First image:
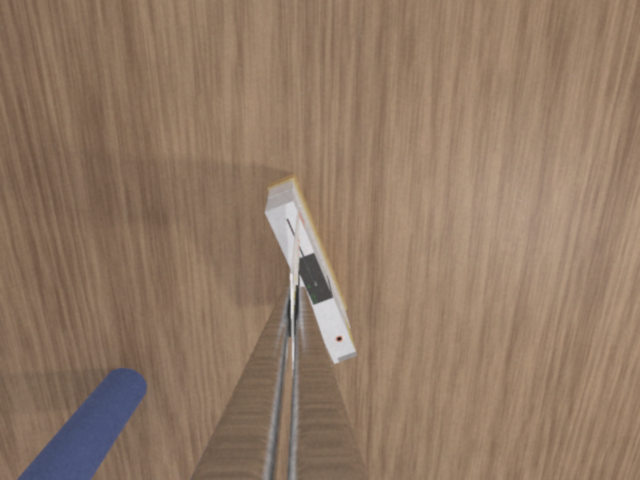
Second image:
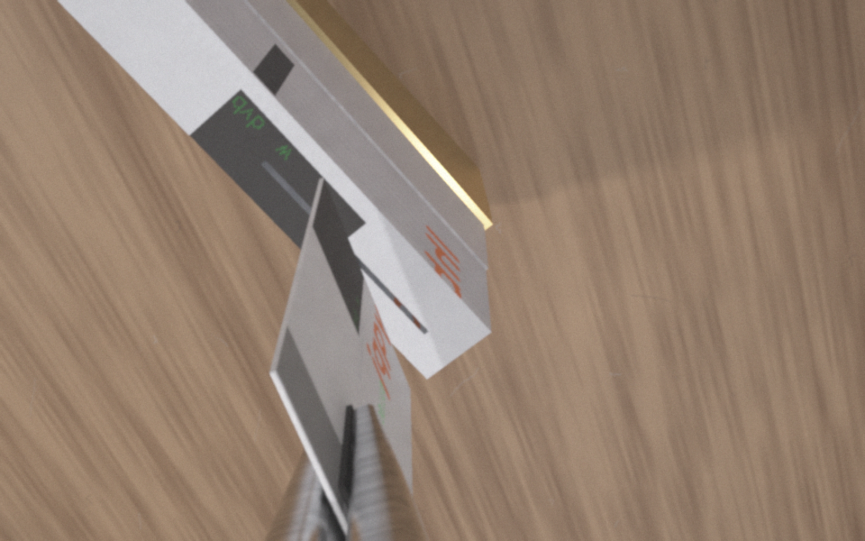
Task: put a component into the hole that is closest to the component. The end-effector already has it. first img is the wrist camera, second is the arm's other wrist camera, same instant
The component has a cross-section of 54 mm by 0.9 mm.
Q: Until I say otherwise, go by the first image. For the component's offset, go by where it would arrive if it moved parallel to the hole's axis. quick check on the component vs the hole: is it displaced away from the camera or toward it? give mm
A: toward the camera, 7.1 mm

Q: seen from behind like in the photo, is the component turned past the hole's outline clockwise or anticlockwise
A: clockwise

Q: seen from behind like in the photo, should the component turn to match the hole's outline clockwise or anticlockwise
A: anticlockwise

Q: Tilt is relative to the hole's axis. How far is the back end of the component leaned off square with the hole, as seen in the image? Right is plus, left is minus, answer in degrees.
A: -3°

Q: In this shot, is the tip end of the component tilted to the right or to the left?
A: It's tilted to the right.

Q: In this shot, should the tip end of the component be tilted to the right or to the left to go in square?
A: It should be tilted to the left.

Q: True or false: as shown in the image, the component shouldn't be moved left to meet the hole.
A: True

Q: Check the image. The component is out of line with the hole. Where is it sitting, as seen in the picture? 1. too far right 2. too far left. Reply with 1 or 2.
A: 2

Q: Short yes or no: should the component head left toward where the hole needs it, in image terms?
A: No
